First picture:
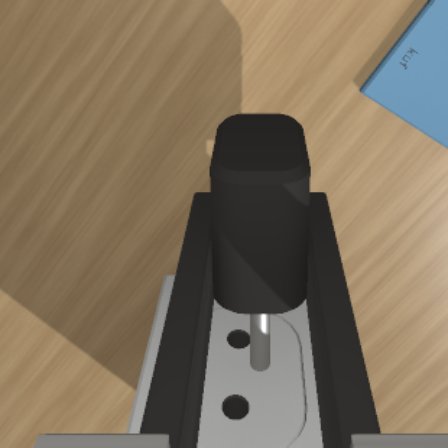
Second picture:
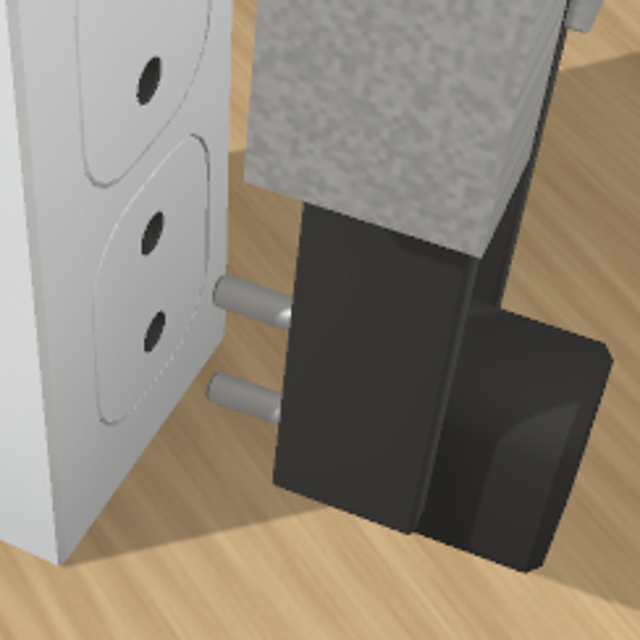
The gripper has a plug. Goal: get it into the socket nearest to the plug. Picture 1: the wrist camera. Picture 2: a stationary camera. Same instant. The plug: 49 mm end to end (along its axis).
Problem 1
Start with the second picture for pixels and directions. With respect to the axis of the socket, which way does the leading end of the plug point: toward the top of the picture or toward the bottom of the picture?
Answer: down
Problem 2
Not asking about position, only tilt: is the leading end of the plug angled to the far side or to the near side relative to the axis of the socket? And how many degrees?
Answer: near side, 4 degrees
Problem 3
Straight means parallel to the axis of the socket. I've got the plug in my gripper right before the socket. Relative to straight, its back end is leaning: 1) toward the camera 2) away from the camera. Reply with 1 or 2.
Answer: 2
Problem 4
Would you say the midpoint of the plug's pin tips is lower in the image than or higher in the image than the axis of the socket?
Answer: lower
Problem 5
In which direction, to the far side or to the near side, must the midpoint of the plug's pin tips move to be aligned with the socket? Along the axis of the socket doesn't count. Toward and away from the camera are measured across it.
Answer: far side
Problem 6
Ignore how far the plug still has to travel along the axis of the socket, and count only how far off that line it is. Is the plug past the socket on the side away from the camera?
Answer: No
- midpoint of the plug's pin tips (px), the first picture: [260, 331]
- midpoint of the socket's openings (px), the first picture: [237, 370]
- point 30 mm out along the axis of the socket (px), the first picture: [245, 266]
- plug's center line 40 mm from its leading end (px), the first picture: [260, 177]
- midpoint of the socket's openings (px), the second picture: [153, 284]
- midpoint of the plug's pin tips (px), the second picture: [213, 338]
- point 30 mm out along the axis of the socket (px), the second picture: [357, 362]
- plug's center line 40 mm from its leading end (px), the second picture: [507, 441]
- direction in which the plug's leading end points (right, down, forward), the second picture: [-0.90, -0.33, 0.28]
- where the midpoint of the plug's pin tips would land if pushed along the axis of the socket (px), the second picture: [137, 308]
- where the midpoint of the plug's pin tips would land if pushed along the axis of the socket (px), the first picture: [256, 370]
